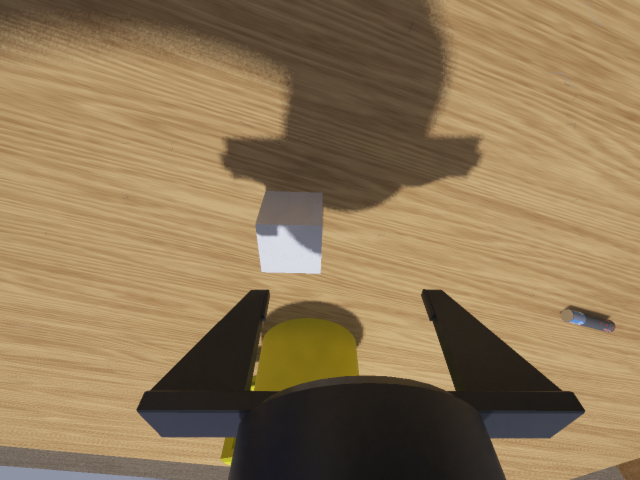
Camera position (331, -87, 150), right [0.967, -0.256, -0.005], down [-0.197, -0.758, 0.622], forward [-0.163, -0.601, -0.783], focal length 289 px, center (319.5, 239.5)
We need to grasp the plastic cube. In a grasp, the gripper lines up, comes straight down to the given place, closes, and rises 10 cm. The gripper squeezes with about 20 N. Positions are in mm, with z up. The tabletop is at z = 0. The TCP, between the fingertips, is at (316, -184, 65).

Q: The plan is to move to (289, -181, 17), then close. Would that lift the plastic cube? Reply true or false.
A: true
